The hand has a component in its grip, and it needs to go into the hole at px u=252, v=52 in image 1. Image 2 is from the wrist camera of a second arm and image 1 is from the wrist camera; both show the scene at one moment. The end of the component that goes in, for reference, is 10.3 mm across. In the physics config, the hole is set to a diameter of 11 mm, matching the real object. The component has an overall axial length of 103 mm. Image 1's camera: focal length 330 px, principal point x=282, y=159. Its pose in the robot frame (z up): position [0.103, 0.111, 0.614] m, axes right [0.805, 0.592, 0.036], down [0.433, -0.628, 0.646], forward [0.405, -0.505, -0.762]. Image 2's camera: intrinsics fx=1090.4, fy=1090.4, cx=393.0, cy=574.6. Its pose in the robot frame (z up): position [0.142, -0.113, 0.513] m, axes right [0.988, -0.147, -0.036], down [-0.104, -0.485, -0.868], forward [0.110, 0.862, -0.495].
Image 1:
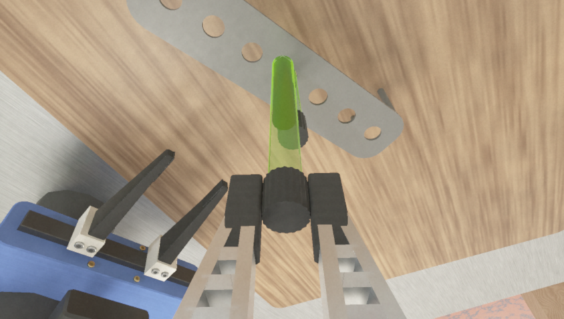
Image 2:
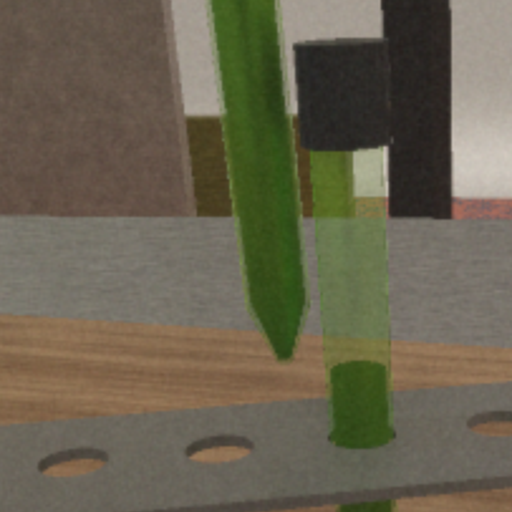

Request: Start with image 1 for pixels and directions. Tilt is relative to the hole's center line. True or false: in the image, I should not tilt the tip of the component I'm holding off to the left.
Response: False
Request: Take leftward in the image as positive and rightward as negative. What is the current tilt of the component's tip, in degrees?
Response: -2°
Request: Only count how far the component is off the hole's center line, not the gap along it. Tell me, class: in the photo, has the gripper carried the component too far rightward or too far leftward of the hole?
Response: It has carried it too far rightward.
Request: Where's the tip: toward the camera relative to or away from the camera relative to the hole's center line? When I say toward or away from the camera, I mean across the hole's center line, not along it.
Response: Toward
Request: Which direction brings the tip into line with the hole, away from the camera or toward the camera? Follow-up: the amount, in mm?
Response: Away, 1.6 mm
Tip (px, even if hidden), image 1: x=282, y=57
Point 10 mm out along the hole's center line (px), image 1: x=251, y=60
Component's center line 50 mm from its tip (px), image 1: x=283, y=110
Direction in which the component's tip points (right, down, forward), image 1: [-0.01, -0.64, 0.77]
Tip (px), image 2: x=285, y=361
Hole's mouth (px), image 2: x=219, y=448
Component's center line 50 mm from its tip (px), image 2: x=245, y=19
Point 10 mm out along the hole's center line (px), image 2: x=212, y=388
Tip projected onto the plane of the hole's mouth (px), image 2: x=290, y=418
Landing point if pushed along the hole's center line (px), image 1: x=281, y=50
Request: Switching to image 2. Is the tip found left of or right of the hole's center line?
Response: Right
